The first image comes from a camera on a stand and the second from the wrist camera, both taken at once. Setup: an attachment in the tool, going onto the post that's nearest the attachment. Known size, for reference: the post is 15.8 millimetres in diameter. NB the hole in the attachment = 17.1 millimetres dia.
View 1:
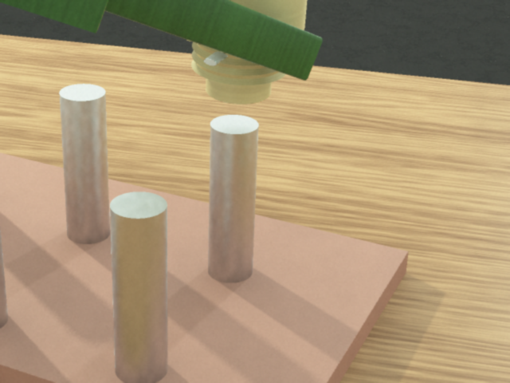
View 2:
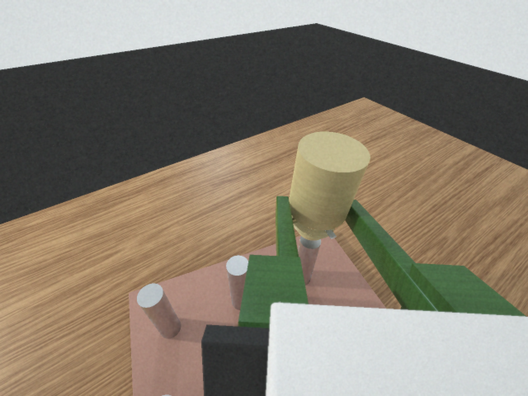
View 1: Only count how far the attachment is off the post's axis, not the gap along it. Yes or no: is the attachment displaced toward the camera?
No
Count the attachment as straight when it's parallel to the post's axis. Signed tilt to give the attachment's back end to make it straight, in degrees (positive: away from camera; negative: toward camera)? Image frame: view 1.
+2°
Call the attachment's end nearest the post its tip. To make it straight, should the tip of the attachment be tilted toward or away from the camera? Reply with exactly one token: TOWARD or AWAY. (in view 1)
TOWARD
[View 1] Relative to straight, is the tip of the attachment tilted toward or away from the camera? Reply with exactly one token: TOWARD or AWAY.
AWAY
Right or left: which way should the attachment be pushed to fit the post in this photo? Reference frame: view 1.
It should be pushed to the left.
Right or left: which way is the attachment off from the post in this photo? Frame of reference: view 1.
It's off to the right.
